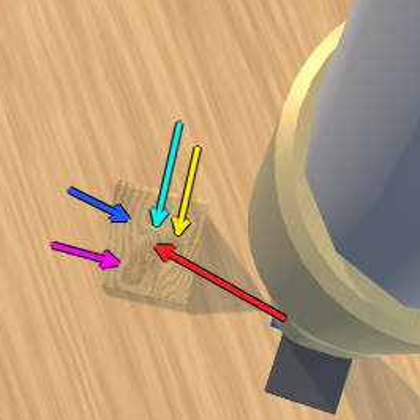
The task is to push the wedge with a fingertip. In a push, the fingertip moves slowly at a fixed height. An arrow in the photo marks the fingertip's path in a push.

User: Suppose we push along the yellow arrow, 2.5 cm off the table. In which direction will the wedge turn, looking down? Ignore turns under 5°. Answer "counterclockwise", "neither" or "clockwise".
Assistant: clockwise
